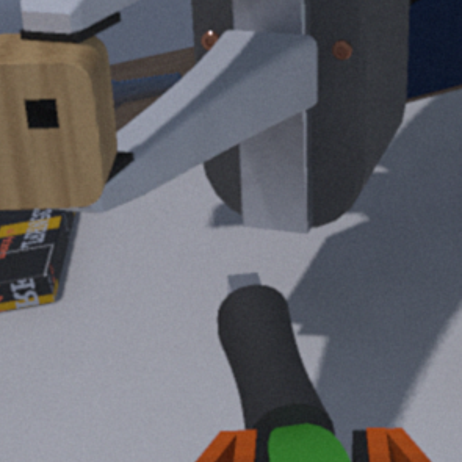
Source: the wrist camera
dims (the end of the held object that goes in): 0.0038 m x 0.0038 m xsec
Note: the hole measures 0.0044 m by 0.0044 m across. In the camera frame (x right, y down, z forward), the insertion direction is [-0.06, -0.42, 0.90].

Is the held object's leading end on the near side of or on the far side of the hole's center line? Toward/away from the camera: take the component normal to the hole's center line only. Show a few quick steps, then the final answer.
Leading end at (242, 286), hole at (41, 114)
Gap along the axis ≈ 23.3 mm
Pushed straight in, it lands at (244, 209)
Its miss has a component of 39.9 px to the far side
Scale that way ≈ 6.48 px/mm
Offset = 39.9 / 6.48 = 6.2 mm
Final answer: Far side
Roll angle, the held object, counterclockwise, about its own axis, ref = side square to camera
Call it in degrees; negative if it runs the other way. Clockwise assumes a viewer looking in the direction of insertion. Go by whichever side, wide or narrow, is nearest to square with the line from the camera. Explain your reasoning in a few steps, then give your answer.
Across its leading end, its midline runs from (227, 288) to (257, 284)
Square to the camera, that would run from (228, 291) to (257, 282)
So it's rolled about 12° clockwise
Final answer: -12
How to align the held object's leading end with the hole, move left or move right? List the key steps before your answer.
Leading end at (242, 286), hole at (41, 114)
Gap along the axis ≈ 23.3 mm
Pushed straight in, it lands at (244, 209)
Its miss has a component of 219.8 px right
Scale that way ≈ 7.14 px/mm
Offset = 219.8 / 7.14 = 30.8 mm
Final answer: Left
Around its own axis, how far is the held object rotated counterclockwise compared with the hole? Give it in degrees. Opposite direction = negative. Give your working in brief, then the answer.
Across its leading end, its midline runs from (227, 288) to (257, 284)
Matched to the hole, that would run from (227, 288) to (257, 284)
So it's rolled about 0°
Final answer: 0
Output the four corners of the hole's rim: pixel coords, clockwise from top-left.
(23, 99), (55, 98), (59, 128), (28, 129)
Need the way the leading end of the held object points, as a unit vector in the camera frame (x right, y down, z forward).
[-0.21, -0.42, 0.88]
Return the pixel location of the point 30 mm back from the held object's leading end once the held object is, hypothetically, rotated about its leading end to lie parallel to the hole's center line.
(239, 435)
